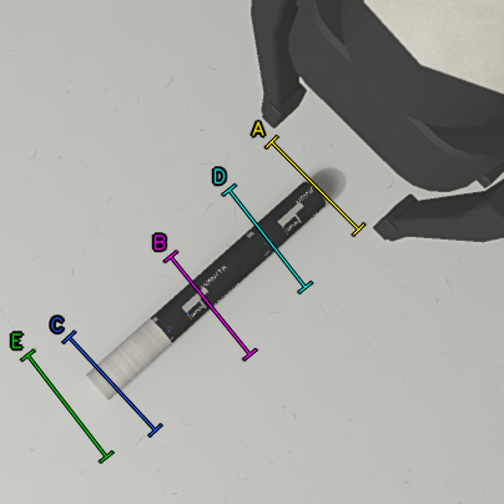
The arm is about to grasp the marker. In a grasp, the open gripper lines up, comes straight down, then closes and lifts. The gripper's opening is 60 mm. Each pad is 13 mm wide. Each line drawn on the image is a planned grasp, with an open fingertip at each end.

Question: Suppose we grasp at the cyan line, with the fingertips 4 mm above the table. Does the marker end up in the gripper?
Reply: Yes
